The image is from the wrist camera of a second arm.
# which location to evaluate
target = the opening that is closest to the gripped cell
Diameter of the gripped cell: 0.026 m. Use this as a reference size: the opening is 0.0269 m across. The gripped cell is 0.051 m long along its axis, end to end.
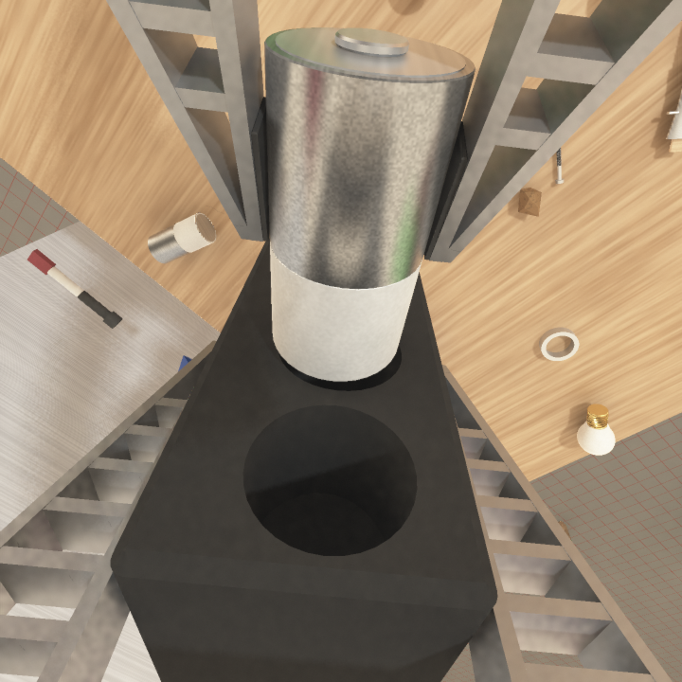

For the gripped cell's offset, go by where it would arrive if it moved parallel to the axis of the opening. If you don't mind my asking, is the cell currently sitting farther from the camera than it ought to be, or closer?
closer
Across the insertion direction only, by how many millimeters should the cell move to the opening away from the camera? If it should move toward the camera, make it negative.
+2 mm
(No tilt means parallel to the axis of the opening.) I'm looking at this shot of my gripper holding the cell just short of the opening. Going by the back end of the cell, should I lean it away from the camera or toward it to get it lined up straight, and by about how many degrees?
Away from the camera, 10°
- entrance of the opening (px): (340, 347)
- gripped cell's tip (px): (336, 332)
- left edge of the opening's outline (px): (279, 340)
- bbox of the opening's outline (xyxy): [278, 313, 401, 390]
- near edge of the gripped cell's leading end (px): (329, 381)
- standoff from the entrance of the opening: 5 mm
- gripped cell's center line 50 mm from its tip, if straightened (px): (369, 41)
